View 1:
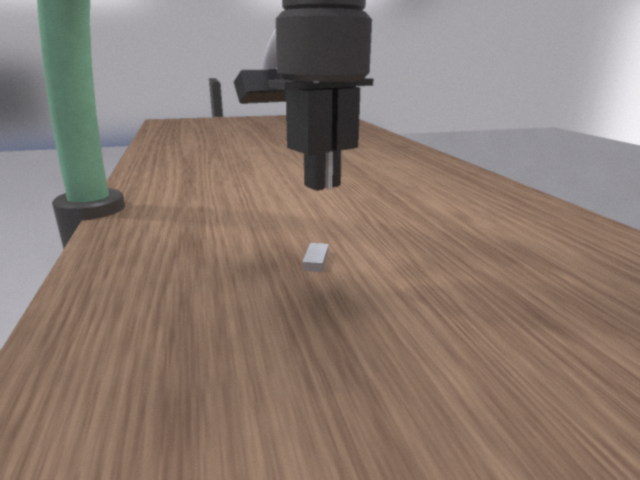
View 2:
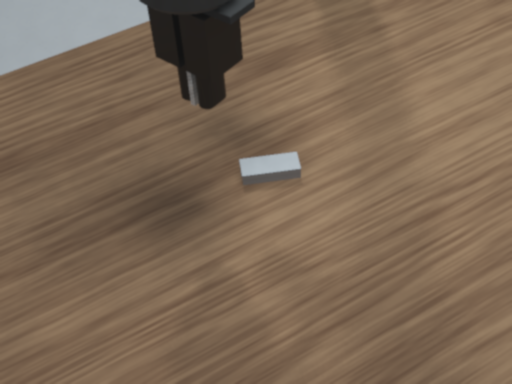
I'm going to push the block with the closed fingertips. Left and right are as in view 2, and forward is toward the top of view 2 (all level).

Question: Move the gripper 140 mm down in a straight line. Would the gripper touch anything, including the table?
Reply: Yes
